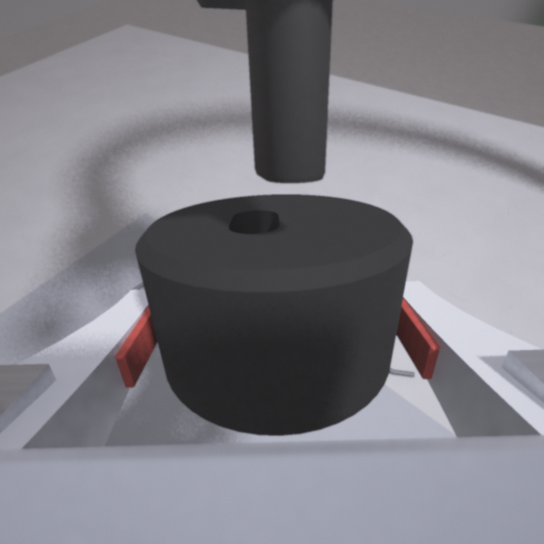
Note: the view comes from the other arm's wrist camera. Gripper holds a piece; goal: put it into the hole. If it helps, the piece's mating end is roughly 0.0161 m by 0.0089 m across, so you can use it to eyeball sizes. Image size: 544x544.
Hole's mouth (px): (254, 220)
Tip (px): (287, 175)
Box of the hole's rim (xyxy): [228, 210, 279, 234]
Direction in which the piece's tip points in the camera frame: [0.03, 0.90, 0.43]
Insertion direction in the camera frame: [0.03, 0.90, 0.43]
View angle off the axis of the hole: 74°
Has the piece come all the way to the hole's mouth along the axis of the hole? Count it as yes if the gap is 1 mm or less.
No
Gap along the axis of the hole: 10 mm
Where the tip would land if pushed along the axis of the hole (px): (287, 234)
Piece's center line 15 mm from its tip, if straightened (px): (286, 61)
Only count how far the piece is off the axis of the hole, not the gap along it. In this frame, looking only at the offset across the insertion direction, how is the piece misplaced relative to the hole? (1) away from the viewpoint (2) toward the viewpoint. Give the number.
2
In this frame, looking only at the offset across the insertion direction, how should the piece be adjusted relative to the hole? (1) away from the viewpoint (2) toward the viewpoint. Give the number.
1
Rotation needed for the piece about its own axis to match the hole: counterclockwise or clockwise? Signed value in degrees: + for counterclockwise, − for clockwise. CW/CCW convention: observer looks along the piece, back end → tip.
-14
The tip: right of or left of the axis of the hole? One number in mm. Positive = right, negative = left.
6
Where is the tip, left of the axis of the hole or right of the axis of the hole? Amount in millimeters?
Right, 6 mm
